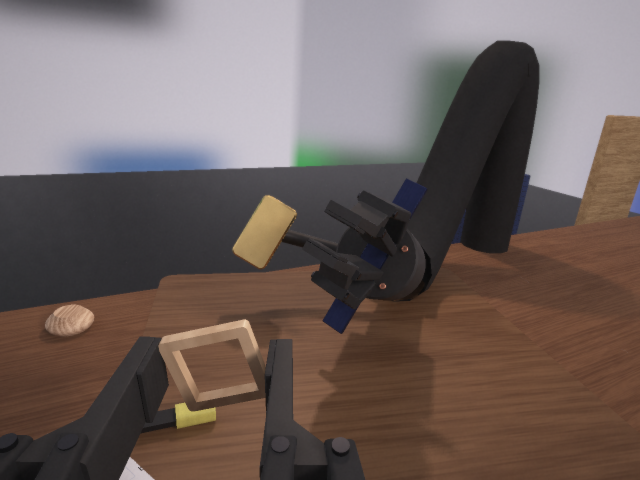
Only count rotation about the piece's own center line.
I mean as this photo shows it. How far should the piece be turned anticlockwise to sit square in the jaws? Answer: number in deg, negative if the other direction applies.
-15
